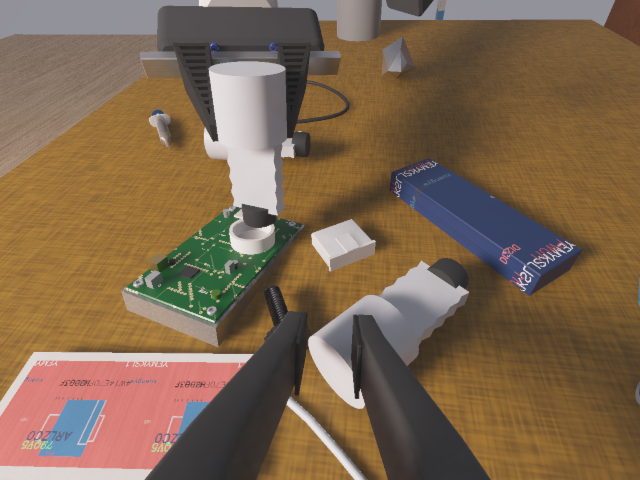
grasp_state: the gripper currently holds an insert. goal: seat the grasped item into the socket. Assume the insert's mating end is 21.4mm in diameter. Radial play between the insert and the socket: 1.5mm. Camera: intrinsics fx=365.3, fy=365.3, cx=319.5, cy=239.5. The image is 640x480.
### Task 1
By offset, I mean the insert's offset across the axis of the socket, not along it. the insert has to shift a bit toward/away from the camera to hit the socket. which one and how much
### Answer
away, 4.5 mm

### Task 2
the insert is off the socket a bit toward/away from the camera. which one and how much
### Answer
toward, 4.5 mm

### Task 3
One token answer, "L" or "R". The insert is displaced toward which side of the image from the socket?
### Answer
R

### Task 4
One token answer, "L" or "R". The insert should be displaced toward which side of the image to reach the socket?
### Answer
L

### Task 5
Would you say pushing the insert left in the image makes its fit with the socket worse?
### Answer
No
